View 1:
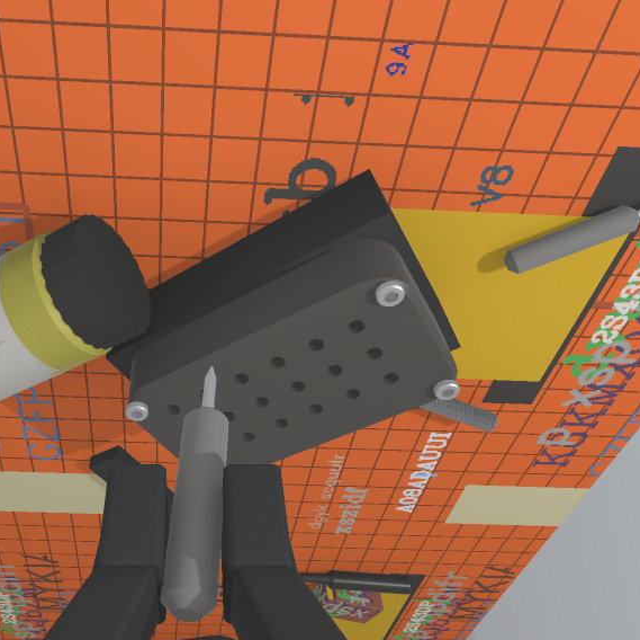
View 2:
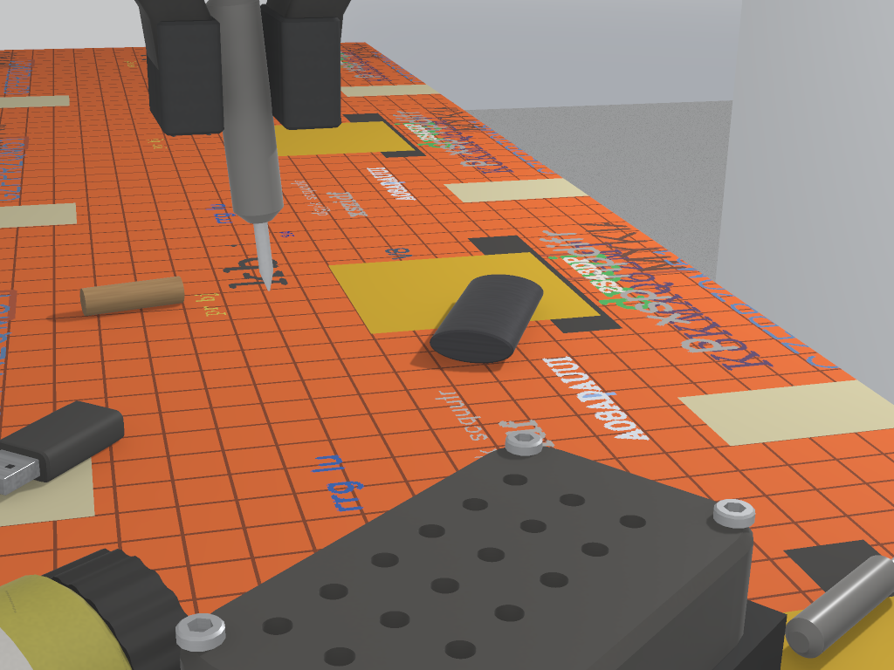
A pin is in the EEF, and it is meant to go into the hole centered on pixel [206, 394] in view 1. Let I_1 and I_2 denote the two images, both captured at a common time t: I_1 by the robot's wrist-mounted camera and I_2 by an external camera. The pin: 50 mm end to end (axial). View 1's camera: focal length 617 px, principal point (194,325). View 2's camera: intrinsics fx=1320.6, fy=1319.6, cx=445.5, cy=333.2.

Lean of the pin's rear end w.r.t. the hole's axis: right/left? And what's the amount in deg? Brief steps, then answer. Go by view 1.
Leading end at (211,366)
50 mm back along its center line: (187,612)
If it were straight, that would be at (219,613)
The difference has a component of 31.5 px left
At about 6.9 px/mm, that's 31.5 / 6.9 = 4.6 mm
Its rear end leans asin(4.6 / 50) = 5° that way, so its leading end points right
Answer: 5 deg left
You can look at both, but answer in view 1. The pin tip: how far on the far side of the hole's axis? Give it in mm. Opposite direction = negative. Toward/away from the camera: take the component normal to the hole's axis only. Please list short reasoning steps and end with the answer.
View 1: leading end at (211,366), hole at (206,394)
View 2: leading end at (268,290), hole at (333,591)
Let g be the gap along the axis, d the offset away from view 1's camera, and s the offset to the right in view 1
s ≈ 1.5 mm
In view 1 it looks -5.7 mm out along the axis: 0.74 g + 0.67 d = -5.7
In view 2 it looks 50.7 mm out along the axis: 0.85 g - 0.51 d + 0.14 s = 50.7
Solving: g = 32.7 mm, d = -44.6 mm
Answer: -44.6
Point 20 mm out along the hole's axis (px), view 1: (207,450)
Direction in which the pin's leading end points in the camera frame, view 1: [0.09, -0.66, 0.74]
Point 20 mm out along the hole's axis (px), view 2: (331,471)
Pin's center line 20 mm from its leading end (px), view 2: (254,177)
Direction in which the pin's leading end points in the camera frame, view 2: [0.07, 0.92, 0.38]
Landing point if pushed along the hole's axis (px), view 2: (274,463)
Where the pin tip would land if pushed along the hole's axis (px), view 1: (209,271)
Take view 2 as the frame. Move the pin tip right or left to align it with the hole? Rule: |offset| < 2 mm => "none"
Right
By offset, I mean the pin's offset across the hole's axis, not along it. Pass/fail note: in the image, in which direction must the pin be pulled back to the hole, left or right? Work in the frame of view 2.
Right
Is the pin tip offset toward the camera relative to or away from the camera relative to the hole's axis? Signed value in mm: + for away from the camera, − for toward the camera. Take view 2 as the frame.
+43.8
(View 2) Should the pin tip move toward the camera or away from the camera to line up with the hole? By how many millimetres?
43.8 mm toward
